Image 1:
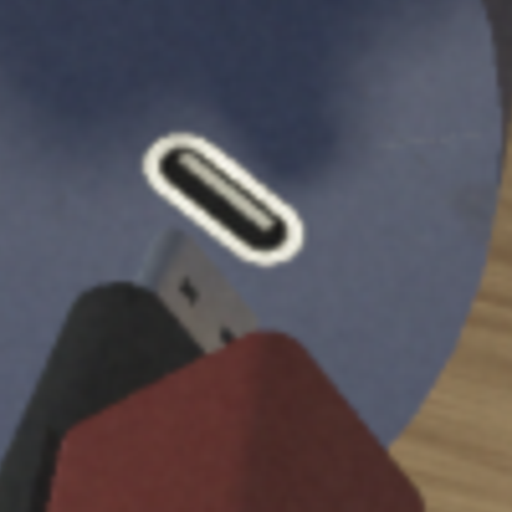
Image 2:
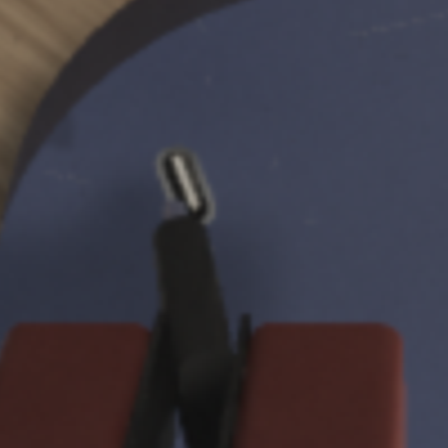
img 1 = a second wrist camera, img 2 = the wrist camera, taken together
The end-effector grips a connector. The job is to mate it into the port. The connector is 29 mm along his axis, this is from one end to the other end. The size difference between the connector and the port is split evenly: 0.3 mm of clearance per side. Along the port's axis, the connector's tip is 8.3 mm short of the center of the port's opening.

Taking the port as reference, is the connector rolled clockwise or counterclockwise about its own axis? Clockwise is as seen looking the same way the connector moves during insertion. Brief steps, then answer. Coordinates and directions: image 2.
Across its tip, its midline runs from (164, 234) to (188, 231)
Matched to the port, that would run from (164, 237) to (187, 228)
So it's rolled about 14° clockwise
=> Clockwise

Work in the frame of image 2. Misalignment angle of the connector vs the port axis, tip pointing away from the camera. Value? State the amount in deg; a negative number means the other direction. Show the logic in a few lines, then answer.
Tip at (176, 233)
20 mm back along its center line: (198, 348)
If it were straight, that would be at (170, 353)
The difference has a component of 4.6 px toward the camera
At about 8.88 px/mm, that's 4.6 / 8.88 = 0.5 mm
Its rear end leans asin(0.5 / 20) = 1° that way, so its tip points away from the camera
=> 1

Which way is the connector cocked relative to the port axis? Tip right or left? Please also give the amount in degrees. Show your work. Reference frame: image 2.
Tip at (176, 233)
20 mm back along its center line: (198, 348)
If it were straight, that would be at (170, 353)
The difference has a component of 28.2 px right
At about 10.81 px/mm, that's 28.2 / 10.81 = 2.6 mm
Its rear end leans asin(2.6 / 20) = 7° that way, so its tip points left
=> 7° left

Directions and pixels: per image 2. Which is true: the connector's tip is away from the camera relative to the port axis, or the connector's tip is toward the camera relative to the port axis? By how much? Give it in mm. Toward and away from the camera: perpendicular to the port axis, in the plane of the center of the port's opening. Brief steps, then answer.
Image 2: tip at (176, 233), port at (185, 186)
Image 1: tip at (207, 280), port at (224, 199)
Let g be the gap along the axis, d the offset away from image 2's camera, and s the offset to the right in image 2
s ≈ -0.8 mm
In image 2 it looks 4.7 mm out along the axis: 0.53 g + 0.85 d = 4.7
In image 1 it looks 4.5 mm out along the axis: 0.62 g - 0.59 d + 0.52 s = 4.5
Solving: g = 8.3 mm, d = 0.4 mm
=> 0.4 mm away
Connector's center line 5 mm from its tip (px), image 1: (182, 343)
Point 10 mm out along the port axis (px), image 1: (193, 309)
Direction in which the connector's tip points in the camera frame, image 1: [0.26, -0.53, 0.81]
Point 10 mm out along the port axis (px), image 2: (183, 239)
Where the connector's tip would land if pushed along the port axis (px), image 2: (178, 189)
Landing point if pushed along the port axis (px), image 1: (232, 189)
